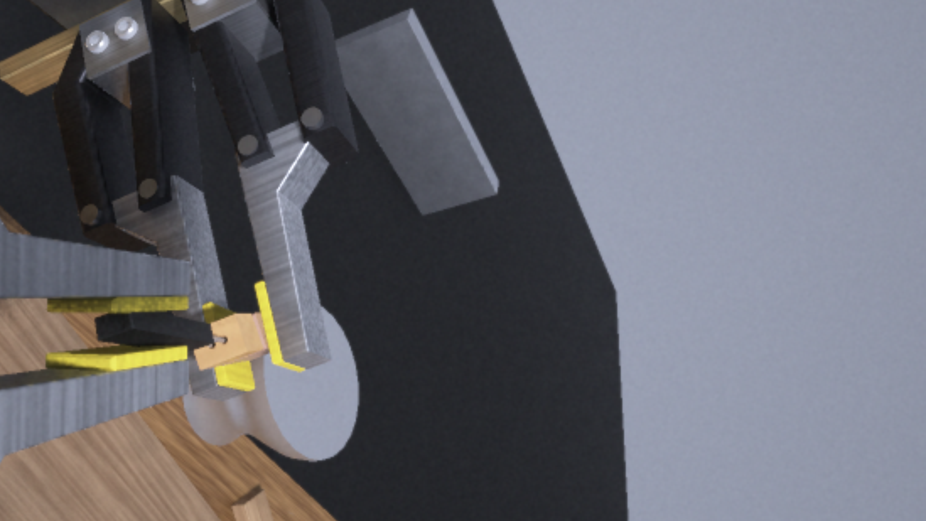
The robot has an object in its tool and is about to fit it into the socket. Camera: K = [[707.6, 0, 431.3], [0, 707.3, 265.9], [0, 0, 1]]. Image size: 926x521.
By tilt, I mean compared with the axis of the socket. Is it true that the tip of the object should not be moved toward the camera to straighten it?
Yes
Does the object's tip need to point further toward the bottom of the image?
No
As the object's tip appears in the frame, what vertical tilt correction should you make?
Tip tilted up
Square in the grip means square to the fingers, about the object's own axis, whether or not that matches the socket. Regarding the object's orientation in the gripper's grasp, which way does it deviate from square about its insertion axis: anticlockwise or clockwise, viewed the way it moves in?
Anticlockwise
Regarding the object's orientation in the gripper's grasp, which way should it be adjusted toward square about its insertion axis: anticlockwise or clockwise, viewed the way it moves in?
Clockwise
